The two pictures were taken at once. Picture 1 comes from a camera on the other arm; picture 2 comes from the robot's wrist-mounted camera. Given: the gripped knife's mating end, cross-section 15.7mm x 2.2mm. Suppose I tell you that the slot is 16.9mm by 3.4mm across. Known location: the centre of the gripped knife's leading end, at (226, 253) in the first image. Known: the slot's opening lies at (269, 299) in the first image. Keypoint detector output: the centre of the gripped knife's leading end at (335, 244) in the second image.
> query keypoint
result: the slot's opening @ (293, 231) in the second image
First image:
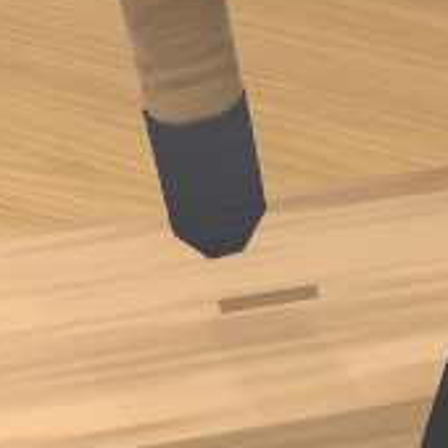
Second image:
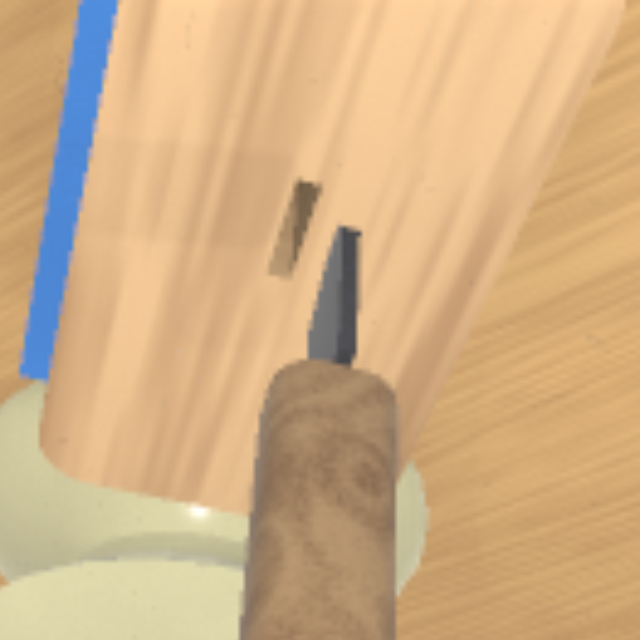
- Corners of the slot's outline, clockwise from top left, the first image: (217, 300), (315, 284), (321, 297), (221, 313)
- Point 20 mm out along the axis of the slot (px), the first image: (269, 202)
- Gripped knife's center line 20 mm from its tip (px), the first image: (206, 160)
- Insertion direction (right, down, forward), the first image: [0.04, 0.79, 0.61]
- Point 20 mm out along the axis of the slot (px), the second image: (284, 342)
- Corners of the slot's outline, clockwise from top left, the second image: (296, 179), (322, 185), (290, 279), (265, 274)
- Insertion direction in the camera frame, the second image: [0.05, -0.84, 0.54]
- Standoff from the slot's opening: 7.4 mm
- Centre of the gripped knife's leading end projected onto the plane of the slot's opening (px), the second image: (338, 204)
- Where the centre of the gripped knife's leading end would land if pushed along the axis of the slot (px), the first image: (226, 287)
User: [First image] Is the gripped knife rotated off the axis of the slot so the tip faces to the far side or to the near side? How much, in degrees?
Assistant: 4° to the far side
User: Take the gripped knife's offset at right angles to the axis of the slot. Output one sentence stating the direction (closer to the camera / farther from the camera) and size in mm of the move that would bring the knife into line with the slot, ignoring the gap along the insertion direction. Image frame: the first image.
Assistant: Move it 2.9 mm closer to the camera.
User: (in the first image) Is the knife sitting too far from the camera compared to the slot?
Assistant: Yes
